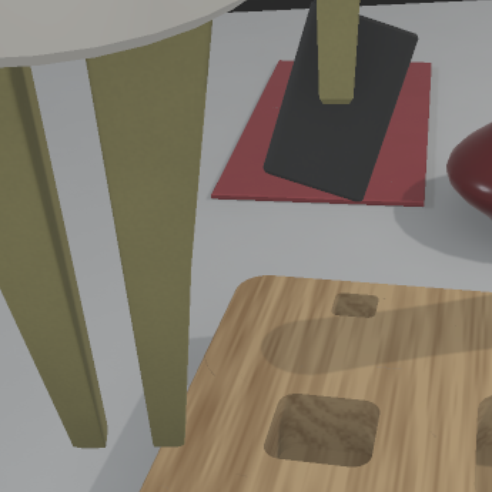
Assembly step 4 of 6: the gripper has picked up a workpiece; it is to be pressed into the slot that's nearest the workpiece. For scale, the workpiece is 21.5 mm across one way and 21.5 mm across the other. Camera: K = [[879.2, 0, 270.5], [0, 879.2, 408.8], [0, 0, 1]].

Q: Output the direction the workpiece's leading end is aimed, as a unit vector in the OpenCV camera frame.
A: [-0.29, 0.87, 0.39]

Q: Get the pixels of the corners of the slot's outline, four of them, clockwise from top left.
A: x=281, y=391, x=382, y=402, x=369, y=469, x=259, y=456

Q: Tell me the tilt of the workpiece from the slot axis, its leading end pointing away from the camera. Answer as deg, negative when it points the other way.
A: -15

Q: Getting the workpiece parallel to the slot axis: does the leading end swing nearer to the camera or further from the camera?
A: Further

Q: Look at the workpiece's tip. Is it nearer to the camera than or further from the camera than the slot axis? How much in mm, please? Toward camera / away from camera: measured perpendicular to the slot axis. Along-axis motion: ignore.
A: Further, 1 mm

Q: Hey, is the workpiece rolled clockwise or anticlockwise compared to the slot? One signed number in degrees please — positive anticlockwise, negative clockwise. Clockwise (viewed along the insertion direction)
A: 8

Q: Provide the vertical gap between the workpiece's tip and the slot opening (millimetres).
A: 68 mm

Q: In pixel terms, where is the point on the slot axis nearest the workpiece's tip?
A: x=324, y=181

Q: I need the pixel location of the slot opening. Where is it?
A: x=323, y=428

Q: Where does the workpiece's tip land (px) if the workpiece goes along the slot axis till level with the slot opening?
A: x=312, y=427

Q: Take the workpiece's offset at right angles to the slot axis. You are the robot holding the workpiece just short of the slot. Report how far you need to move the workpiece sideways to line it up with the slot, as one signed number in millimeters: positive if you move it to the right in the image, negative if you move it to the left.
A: +3 mm

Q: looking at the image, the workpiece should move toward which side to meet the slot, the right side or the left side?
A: the right side

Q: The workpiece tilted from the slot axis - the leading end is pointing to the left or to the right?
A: Left

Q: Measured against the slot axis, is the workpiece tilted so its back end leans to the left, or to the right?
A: Right

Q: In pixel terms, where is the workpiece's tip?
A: x=312, y=180
